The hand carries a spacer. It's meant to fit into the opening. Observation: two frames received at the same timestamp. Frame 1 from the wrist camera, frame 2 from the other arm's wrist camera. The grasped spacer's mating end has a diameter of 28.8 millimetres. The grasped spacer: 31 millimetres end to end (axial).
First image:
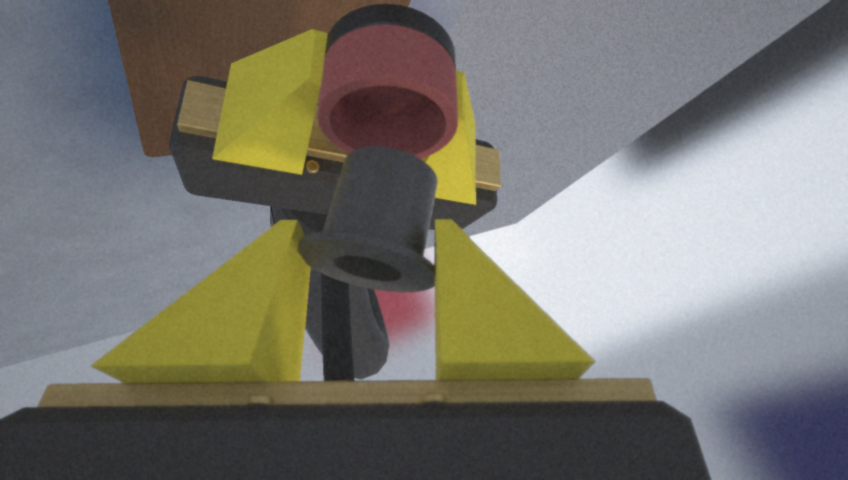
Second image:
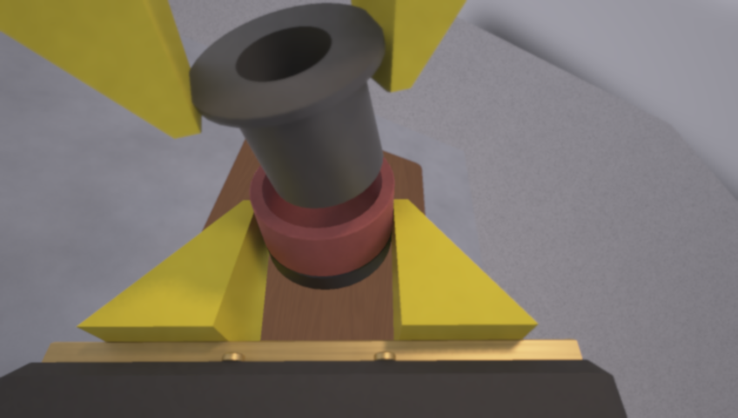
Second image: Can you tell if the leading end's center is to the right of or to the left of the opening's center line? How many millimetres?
right, 1.8 mm
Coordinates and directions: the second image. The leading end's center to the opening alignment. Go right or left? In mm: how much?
left, 1.8 mm
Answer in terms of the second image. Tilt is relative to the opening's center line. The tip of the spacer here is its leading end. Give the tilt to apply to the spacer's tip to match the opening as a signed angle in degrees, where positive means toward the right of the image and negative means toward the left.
-11°
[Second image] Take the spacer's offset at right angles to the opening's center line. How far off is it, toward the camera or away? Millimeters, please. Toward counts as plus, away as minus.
+6.8 mm
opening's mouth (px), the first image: (388, 125)
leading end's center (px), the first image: (391, 174)
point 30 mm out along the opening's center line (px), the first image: (385, 216)
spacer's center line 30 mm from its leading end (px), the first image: (368, 267)
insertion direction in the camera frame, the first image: [-0.01, -0.92, 0.40]
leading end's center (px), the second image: (327, 163)
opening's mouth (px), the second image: (322, 180)
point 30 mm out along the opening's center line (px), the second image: (309, 88)
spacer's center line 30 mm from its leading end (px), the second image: (284, 55)
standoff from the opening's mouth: 12.7 mm
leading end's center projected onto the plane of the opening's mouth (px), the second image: (331, 197)
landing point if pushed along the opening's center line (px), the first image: (391, 139)
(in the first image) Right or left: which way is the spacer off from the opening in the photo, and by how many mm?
Right, 1.1 mm
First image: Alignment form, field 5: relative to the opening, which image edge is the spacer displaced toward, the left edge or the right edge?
Right edge
